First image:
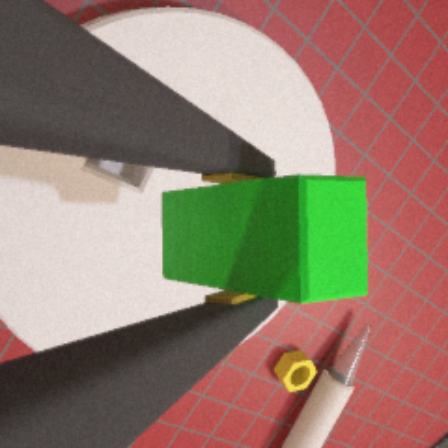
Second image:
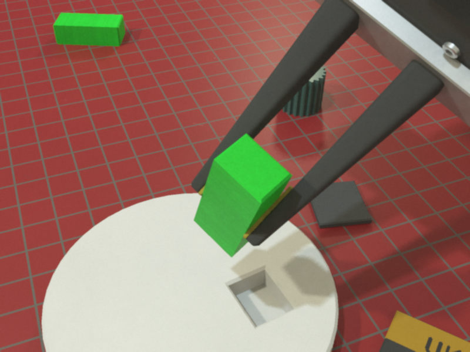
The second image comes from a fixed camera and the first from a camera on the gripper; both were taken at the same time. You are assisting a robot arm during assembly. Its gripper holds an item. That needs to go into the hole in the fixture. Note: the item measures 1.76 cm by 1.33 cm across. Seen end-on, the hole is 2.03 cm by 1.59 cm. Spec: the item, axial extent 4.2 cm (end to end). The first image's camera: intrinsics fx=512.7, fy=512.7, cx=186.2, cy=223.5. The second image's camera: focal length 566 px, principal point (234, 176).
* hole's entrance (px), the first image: (130, 142)
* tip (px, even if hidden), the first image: (188, 234)
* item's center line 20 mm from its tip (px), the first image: (245, 235)
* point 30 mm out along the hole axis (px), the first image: (171, 173)
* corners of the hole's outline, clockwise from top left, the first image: (119, 90), (174, 118), (140, 189), (84, 166)
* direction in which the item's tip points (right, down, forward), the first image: [-0.51, 0.01, 0.86]
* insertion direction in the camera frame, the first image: [-0.37, -0.35, 0.86]
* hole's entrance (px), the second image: (260, 295)
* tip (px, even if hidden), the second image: (225, 227)
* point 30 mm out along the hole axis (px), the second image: (265, 239)
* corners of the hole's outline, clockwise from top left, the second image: (228, 283), (264, 267), (294, 306), (256, 325)
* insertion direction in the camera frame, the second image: [-0.02, 0.75, 0.66]
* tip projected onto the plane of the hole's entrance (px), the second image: (225, 284)
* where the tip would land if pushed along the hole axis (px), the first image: (143, 191)
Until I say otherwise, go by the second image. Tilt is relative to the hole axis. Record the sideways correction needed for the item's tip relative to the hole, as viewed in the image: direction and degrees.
Right, 11°
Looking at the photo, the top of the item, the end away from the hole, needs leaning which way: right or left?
left
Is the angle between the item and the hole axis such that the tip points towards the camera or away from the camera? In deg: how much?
19° away
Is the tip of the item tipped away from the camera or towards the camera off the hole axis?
away
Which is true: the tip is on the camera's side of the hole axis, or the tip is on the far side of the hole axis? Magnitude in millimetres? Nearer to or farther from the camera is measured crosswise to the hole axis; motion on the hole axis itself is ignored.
4 mm to the far side
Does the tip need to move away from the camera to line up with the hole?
no
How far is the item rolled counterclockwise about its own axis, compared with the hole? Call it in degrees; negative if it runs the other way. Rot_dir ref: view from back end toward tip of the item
20
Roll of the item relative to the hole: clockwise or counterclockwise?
counterclockwise
